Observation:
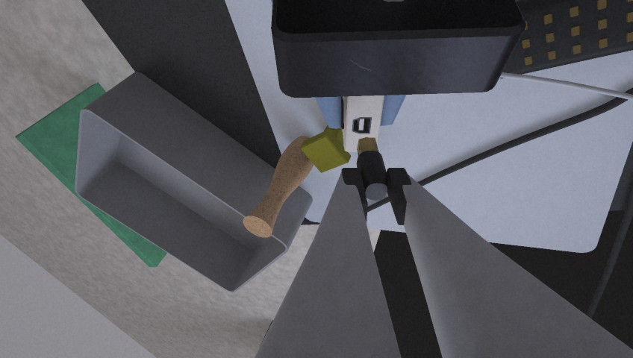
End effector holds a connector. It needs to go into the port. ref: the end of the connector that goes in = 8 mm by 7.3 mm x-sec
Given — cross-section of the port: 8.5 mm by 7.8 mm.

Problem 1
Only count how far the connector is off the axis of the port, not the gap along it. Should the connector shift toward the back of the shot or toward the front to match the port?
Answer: Toward the back
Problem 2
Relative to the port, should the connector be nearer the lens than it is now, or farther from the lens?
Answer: Farther
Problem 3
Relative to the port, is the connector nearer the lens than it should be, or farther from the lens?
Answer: Nearer
